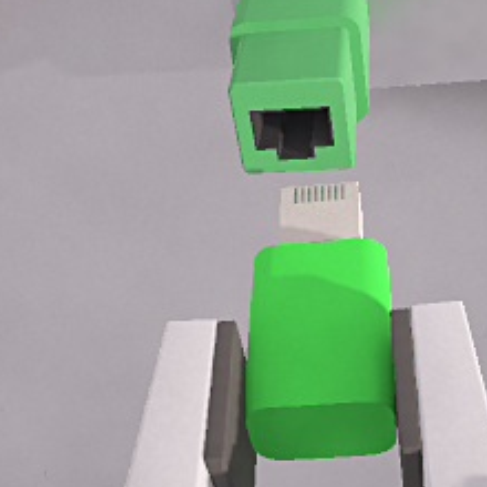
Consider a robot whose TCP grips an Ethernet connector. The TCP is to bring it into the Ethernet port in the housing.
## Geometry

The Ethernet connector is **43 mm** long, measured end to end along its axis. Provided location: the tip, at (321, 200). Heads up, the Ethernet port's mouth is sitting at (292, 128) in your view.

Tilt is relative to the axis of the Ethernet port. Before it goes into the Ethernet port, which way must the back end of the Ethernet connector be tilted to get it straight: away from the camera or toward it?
The back end must be tilted 2° toward the camera.

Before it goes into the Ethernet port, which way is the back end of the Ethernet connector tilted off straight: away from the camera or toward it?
The back end is tilted 2° away from the camera.

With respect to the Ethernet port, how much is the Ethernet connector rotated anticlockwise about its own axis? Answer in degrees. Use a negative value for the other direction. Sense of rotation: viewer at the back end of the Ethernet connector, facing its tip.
0

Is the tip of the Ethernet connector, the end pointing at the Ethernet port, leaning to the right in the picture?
No

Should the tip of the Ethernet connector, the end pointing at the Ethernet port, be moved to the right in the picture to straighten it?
Yes

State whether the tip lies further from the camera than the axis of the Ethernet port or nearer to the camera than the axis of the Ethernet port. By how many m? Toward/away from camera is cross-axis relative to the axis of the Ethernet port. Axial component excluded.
0.0065 m further

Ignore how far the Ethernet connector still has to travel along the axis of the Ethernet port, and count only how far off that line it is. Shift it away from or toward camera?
Toward

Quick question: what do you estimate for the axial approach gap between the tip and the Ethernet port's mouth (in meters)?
0.0089

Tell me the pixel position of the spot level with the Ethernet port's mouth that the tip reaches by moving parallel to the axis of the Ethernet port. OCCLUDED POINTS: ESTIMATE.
(324, 165)

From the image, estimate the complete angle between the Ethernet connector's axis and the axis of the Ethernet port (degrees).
4
